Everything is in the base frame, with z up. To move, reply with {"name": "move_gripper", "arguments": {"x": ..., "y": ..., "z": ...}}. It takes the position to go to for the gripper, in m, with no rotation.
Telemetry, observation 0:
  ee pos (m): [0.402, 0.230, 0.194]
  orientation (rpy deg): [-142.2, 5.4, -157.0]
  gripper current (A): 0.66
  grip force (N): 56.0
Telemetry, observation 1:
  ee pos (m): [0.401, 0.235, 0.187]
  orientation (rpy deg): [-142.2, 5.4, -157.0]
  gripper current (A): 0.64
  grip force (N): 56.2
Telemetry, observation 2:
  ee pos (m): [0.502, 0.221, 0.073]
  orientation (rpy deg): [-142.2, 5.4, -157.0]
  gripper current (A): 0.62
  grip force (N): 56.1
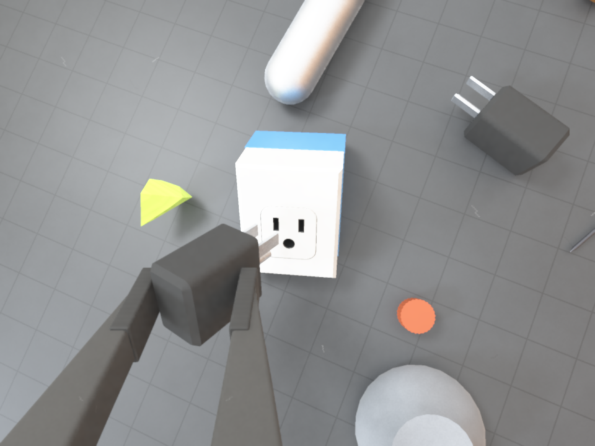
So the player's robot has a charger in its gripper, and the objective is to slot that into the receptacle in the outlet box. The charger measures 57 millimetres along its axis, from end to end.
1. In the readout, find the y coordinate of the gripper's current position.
0.221
